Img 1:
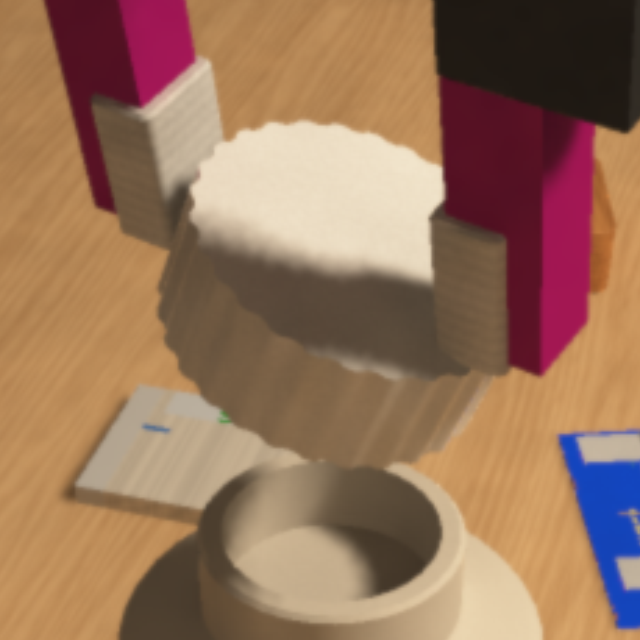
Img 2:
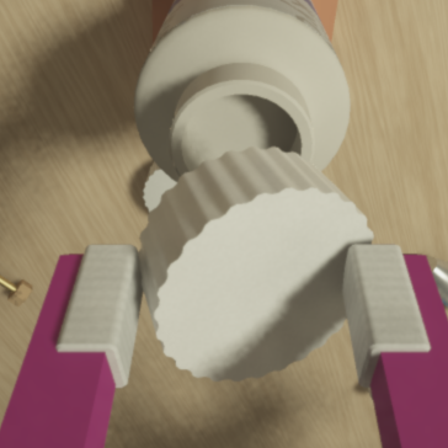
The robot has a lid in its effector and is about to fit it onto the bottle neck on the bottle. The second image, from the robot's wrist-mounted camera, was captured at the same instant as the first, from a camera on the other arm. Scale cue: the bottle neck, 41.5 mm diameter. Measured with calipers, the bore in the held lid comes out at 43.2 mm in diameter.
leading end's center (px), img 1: (322, 337)
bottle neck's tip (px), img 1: (331, 528)
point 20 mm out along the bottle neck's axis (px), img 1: (332, 421)
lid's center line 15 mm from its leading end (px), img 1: (358, 256)
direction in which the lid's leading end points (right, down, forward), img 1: [-0.32, 0.53, 0.78]
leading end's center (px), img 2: (241, 240)
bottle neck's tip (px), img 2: (241, 149)
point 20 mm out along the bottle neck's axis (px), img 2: (241, 189)
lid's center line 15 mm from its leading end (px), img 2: (268, 284)
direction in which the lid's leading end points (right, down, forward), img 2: [-0.36, -0.41, 0.84]
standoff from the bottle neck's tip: 35.9 mm
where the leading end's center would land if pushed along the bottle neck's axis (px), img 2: (242, 157)
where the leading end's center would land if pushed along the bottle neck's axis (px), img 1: (321, 538)
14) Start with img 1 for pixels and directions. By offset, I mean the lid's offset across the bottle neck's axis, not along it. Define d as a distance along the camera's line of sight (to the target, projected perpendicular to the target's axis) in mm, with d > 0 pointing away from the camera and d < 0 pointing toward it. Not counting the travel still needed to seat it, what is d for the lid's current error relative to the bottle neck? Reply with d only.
-2.4
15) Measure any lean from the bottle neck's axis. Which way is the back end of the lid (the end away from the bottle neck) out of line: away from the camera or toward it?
Toward it
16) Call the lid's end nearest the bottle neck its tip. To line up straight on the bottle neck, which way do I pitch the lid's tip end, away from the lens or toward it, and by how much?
Toward the lens, 11°
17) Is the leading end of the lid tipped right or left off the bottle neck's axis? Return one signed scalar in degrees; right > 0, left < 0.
-19
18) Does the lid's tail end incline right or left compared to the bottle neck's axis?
right
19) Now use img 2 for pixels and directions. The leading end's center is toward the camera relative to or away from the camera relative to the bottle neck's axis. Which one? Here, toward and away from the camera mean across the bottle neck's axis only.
away
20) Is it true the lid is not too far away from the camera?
No
